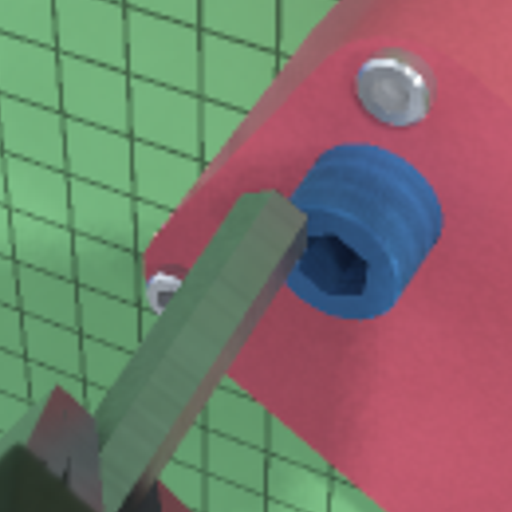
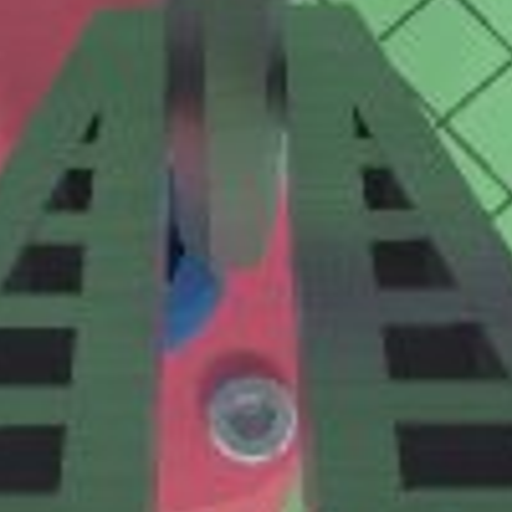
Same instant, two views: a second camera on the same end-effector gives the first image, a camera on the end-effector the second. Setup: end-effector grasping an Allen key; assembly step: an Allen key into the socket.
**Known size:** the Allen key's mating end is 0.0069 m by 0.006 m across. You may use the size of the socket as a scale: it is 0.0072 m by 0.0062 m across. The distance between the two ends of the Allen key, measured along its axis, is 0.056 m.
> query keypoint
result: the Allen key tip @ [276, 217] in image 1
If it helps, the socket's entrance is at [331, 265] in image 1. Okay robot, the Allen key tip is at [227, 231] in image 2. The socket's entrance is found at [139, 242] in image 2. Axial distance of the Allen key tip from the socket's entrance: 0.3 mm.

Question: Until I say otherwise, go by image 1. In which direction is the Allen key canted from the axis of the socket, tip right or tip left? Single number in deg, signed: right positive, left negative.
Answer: -2
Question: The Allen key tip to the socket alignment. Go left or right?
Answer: Right
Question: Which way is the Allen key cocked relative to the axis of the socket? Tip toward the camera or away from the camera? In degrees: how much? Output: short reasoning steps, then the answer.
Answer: If it were straight, the Allen key would be seen about 49° from end-on
It's seen about 50° from end-on
Its back end leans 50 - 49 = 1° away from the camera, so its tip points toward the camera
So: 1° toward
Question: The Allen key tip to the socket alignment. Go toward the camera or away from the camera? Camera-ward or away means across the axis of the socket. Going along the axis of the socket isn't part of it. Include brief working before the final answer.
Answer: Image 1: tip at [276, 217], socket at [331, 265]
Image 2: tip at [227, 231], socket at [139, 242]
Let g be the gap along the axis, d the offset away from image 1's camera, and s the offset to the right in image 1
s ≈ -6.0 mm
In image 1 it looks -0.7 mm out along the axis: 0.76 g + 0.65 d + 0.02 s = -0.7
In image 2 it looks 0.9 mm out along the axis: 0.27 g + 0.91 d - 0.32 s = 0.9
Solving: g = 0.3 mm, d = -1.2 mm
So: Away
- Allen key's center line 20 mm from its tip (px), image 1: [164, 386]
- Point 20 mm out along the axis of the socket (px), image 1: [218, 429]
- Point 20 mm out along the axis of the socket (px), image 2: [141, 155]
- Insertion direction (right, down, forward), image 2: [-0.02, 0.26, 0.96]
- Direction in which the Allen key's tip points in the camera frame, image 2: [0.02, 0.28, 0.96]
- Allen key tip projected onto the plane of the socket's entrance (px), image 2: [227, 232]
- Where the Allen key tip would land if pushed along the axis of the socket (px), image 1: [278, 215]
